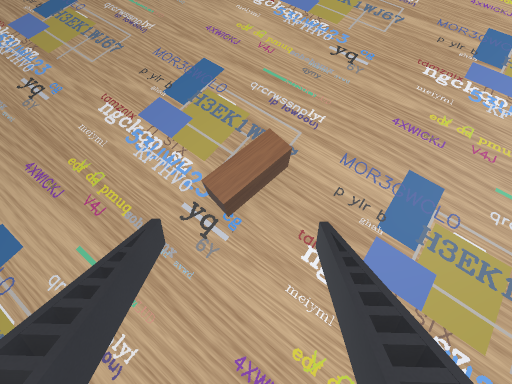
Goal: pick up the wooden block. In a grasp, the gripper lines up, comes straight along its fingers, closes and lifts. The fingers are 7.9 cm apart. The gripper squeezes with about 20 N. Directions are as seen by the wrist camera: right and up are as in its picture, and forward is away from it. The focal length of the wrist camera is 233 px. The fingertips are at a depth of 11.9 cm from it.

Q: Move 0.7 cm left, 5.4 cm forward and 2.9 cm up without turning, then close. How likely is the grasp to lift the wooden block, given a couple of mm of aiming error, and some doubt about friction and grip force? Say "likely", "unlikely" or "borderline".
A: likely

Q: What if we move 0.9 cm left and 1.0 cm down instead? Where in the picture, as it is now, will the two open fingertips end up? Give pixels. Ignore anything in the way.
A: (145, 250) and (299, 253)

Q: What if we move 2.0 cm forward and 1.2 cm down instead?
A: (176, 245) and (308, 247)

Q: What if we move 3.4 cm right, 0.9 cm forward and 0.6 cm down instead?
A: (231, 239) and (376, 242)

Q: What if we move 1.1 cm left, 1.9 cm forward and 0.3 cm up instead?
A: (157, 220) and (290, 222)

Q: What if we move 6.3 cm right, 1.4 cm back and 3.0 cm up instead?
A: (289, 171) and (465, 173)

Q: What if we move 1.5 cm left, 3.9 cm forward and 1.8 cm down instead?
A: (163, 248) and (279, 251)

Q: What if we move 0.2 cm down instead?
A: (163, 234) and (317, 237)
